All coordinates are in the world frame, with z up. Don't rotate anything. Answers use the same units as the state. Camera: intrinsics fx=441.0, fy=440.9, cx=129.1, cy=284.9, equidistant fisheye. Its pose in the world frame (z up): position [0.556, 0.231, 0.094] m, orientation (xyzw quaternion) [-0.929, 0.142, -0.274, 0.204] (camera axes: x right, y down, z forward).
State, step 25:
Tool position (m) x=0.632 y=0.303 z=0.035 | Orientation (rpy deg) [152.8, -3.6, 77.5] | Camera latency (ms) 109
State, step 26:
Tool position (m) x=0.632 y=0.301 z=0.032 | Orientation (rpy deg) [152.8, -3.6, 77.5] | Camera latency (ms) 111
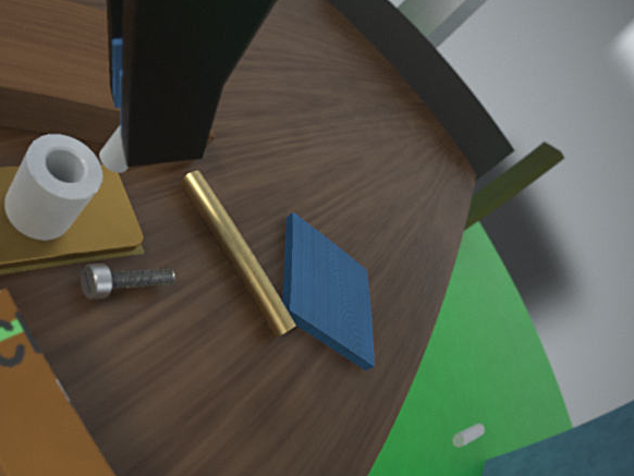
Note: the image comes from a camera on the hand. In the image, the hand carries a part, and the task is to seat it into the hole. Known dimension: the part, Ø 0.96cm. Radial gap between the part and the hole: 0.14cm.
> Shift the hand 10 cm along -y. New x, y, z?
x=0.632 y=0.201 z=0.032

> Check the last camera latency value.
111 ms
